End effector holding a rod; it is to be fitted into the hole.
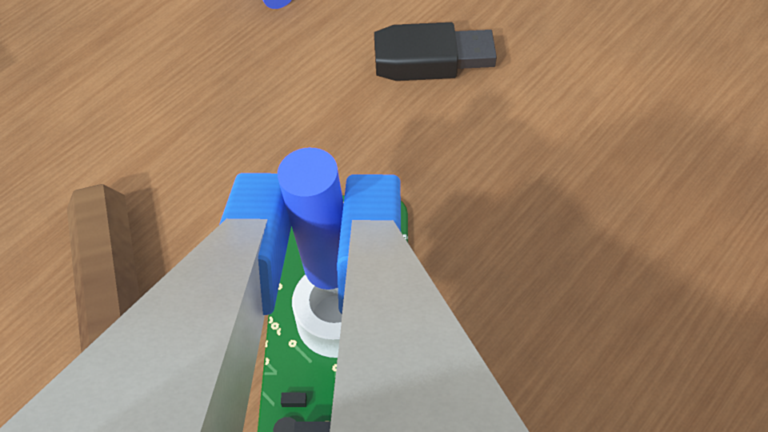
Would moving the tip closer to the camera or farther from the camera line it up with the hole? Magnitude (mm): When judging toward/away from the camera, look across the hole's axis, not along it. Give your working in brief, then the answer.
Tip at [329, 267], hole at [335, 299]
Gap along the axis ≈ 21.1 mm
Pushed straight in, it lands at [335, 310]
Its miss has a component of 10.7 px closer to the camera
Scale that way ≈ 3.71 px/mm
Offset = 10.7 / 3.71 = 2.9 mm
Answer: 2.9 mm farther
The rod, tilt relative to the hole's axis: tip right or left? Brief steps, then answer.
Tip at [329, 267]
30 mm back along its center line: [311, 188]
If it were straight, that would be at [318, 189]
The difference has a component of 7.4 px left
At about 5.33 px/mm, that's 7.4 / 5.33 = 1.4 mm
Its top leans asin(1.4 / 30) = 3° that way, so its tip points right
Answer: right
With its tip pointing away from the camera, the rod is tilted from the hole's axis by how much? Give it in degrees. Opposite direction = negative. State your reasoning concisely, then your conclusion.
Tip at [329, 267]
30 mm back along its center line: [311, 188]
If it were straight, that would be at [318, 189]
The difference has a component of 1.5 px farther from the camera
At about 4.36 px/mm, that's 1.5 / 4.36 = 0.3 mm
Its top leans asin(0.3 / 30) = 1° that way, so its tip points closer to the camera
Answer: -1
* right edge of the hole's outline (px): [360, 295]
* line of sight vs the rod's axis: 30°
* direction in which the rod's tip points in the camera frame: [0.06, 0.54, 0.84]
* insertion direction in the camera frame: [0.01, 0.54, 0.84]
